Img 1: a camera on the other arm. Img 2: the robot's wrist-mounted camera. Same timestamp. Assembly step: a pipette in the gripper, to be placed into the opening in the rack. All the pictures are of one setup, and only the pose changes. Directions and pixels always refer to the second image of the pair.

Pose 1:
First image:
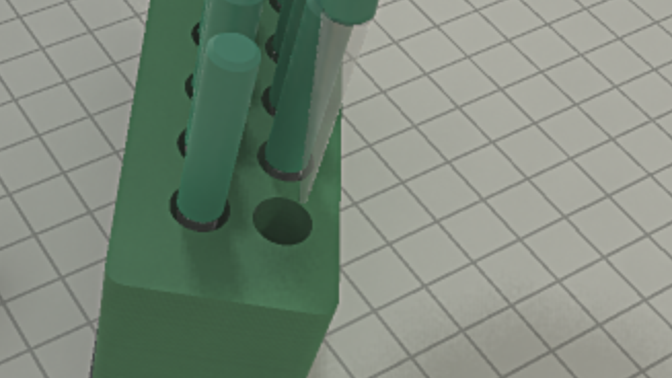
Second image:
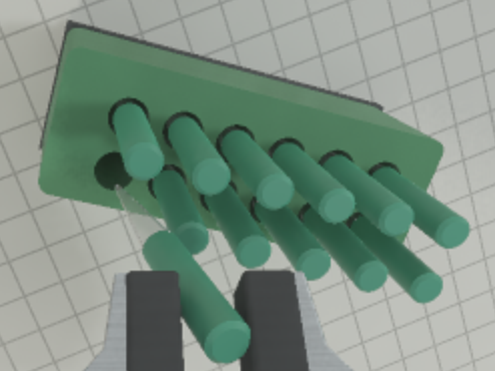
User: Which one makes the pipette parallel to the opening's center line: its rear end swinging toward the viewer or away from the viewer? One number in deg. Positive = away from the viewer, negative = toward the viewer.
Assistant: -3
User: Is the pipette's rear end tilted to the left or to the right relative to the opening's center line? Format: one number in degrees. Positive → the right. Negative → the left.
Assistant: +10
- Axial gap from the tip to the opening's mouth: 5.3 mm

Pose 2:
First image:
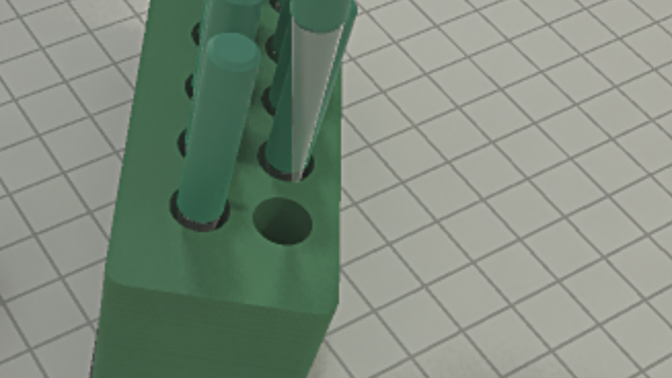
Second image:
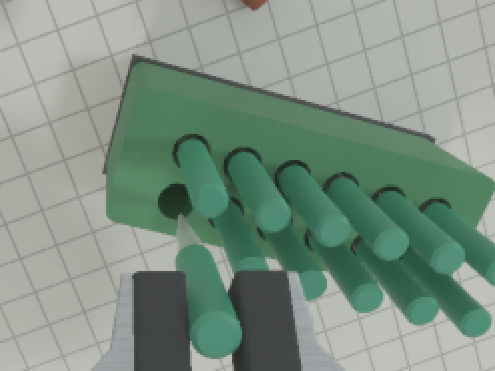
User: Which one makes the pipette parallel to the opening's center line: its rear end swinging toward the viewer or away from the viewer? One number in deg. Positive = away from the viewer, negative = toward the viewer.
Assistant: +8
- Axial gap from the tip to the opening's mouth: 11.8 mm

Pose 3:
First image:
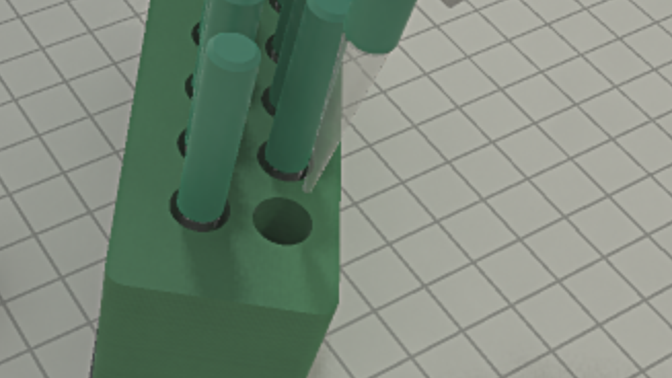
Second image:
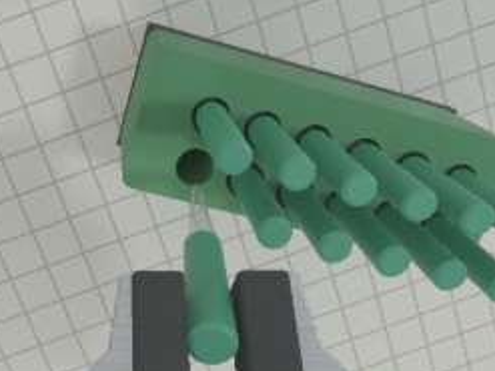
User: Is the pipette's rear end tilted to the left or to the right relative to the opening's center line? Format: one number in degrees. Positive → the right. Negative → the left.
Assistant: -4
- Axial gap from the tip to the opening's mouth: 9.8 mm

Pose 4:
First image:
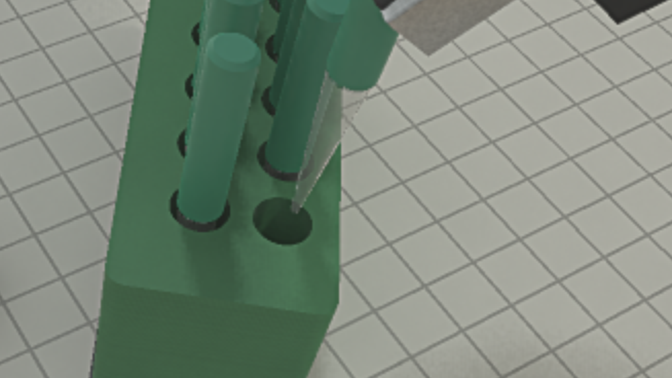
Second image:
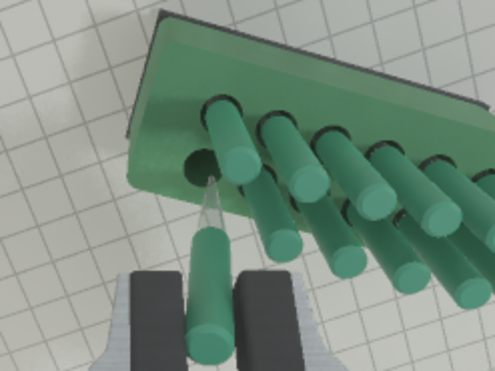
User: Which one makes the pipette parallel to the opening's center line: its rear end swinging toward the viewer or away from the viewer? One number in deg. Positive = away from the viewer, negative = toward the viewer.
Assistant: +2
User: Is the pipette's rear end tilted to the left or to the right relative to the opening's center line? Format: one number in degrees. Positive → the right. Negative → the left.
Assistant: -6
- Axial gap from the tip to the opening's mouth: 0.2 mm

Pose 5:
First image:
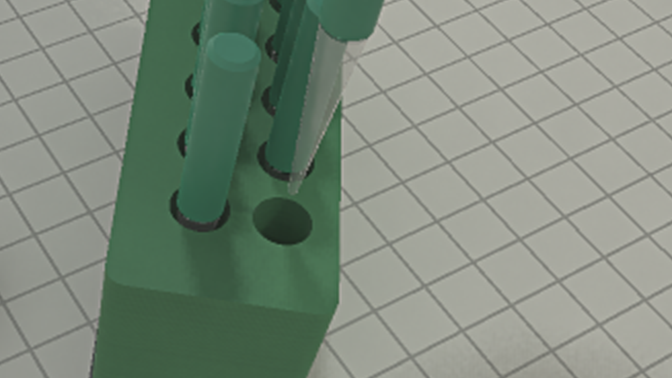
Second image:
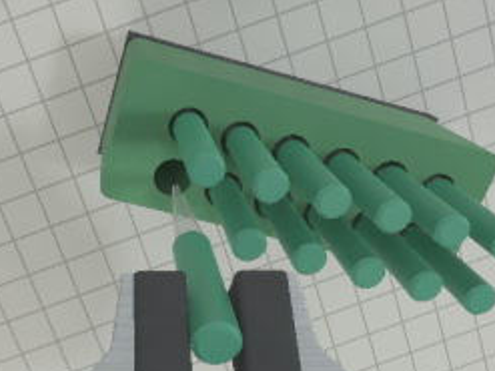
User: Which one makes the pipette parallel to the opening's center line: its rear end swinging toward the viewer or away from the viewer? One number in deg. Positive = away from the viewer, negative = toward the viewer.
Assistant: 0
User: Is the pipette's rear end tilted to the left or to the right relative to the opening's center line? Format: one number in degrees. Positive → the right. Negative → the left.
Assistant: 0
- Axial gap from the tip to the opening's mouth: 8.5 mm
